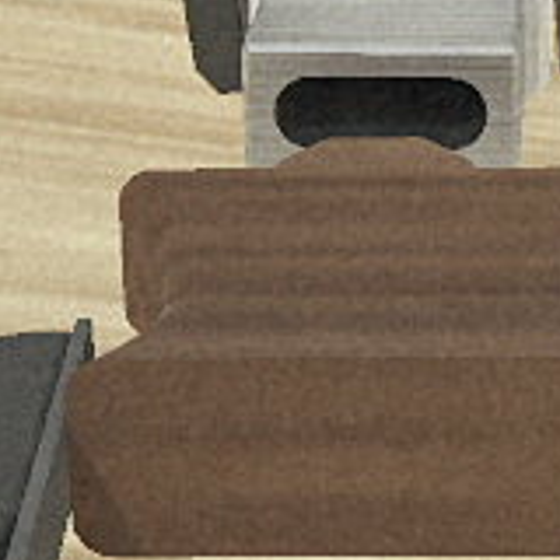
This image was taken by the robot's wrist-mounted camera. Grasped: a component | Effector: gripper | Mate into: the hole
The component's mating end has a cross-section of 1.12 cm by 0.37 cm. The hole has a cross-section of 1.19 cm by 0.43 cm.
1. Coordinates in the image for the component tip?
[376, 156]
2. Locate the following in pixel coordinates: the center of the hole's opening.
[380, 113]
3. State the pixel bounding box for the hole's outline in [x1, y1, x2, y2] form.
[274, 76, 486, 150]
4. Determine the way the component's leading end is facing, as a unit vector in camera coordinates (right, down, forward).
[0.00, -0.40, 0.92]
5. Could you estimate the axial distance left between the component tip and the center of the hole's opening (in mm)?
3.1
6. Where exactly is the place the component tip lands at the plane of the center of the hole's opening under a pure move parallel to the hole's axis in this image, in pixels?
[380, 135]
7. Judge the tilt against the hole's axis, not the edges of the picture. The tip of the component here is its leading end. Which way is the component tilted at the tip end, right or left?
Left
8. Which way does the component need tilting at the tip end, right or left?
Right
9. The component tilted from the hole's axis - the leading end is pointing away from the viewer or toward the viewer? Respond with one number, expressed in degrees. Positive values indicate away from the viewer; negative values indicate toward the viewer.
2.9
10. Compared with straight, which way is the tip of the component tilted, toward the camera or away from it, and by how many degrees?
Away from the camera, 2.9°
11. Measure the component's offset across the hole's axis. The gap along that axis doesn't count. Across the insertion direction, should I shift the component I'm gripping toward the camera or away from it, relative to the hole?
I should shift it toward the camera.
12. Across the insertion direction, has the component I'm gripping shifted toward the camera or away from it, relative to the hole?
It has shifted away from the camera.
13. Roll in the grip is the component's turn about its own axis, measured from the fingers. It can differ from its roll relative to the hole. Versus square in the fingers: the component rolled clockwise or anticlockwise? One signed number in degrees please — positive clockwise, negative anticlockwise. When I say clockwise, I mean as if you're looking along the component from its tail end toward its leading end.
0.0
